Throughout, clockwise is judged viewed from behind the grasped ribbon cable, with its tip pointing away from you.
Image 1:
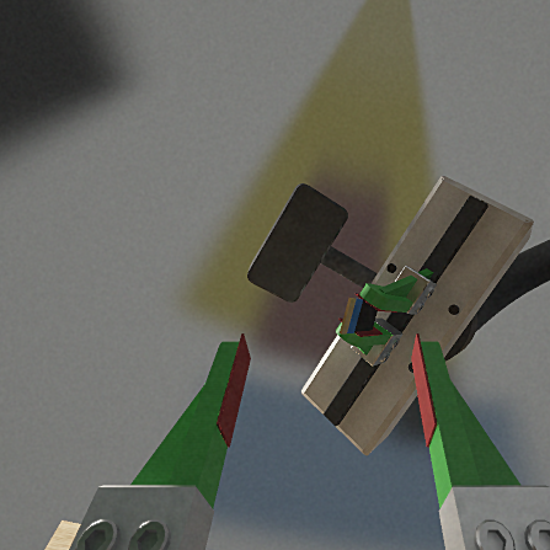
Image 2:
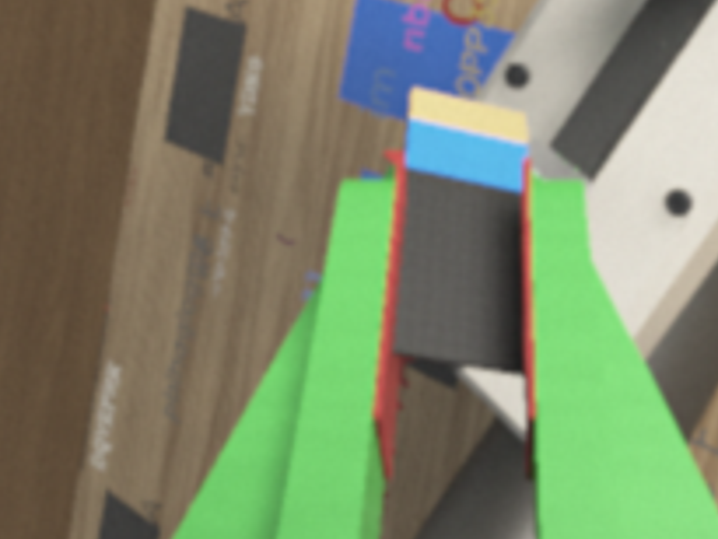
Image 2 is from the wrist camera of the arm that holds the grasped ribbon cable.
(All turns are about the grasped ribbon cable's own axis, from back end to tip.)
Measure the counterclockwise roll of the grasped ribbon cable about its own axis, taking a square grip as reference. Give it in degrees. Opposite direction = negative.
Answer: -19
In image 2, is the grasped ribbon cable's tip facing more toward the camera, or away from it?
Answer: Away
